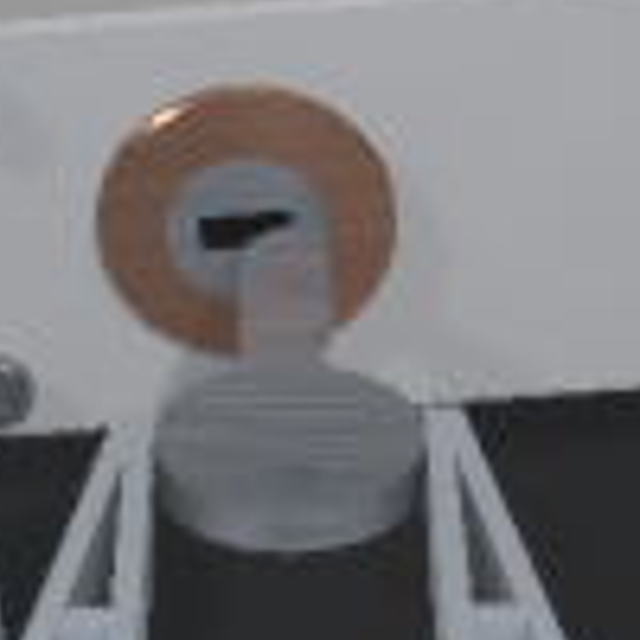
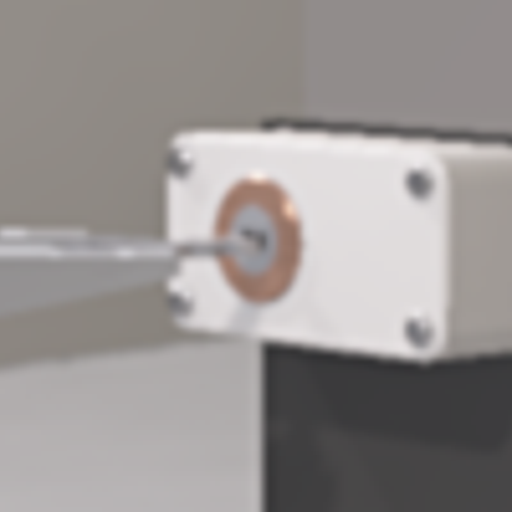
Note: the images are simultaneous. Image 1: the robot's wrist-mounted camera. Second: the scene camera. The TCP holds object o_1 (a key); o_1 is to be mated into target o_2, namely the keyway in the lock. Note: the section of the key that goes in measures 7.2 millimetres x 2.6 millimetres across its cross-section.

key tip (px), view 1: [286, 242]
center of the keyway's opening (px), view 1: [246, 230]
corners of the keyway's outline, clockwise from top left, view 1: [197, 217], [291, 209], [294, 243], [201, 251]
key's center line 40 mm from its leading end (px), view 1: [290, 514]
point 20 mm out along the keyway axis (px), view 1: [244, 354]
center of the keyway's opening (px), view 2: [253, 240]
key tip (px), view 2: [258, 244]
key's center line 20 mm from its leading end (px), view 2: [175, 250]
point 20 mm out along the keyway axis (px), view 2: [170, 245]
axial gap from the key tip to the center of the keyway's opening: 1.5 mm
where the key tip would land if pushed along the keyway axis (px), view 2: [264, 244]
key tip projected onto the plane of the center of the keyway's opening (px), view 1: [286, 234]
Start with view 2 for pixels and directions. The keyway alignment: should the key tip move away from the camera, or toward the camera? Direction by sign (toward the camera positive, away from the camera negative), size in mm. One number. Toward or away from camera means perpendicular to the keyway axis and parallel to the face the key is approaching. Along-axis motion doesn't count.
-3.1
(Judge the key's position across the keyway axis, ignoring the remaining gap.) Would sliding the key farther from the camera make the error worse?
No
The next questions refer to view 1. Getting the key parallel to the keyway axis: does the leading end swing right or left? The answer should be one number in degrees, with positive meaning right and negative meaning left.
0
